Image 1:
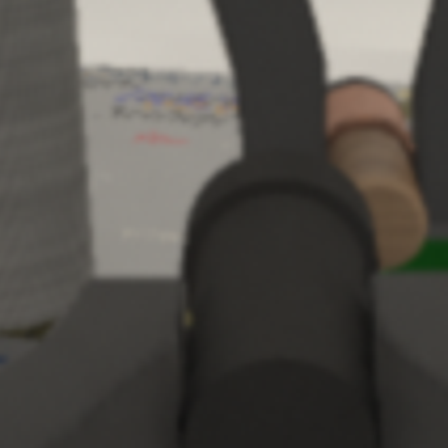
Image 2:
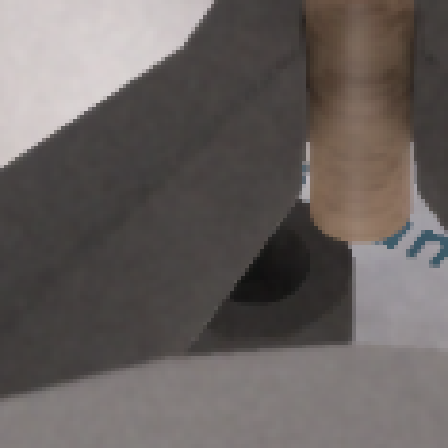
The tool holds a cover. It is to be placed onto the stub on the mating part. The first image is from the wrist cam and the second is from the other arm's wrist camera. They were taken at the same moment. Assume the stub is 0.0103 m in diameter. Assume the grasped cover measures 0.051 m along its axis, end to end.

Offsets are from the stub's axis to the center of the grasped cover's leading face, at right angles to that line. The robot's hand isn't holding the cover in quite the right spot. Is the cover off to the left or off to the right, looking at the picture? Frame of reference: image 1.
It's off to the left.
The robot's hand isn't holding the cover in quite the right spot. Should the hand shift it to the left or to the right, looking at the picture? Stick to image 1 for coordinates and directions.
It should shift it to the right.
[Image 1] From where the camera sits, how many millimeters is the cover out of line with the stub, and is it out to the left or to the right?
10.8 mm, to the left
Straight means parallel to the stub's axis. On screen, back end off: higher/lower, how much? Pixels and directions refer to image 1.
Lower, 5.2°
